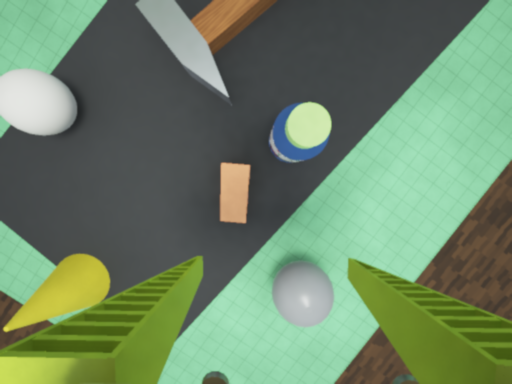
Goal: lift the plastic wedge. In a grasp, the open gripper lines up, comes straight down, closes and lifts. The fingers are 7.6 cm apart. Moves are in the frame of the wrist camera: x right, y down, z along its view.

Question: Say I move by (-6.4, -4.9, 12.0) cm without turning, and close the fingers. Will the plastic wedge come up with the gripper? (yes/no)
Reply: no

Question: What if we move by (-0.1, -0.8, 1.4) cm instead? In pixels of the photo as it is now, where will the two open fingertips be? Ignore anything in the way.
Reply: (205, 245) and (336, 247)
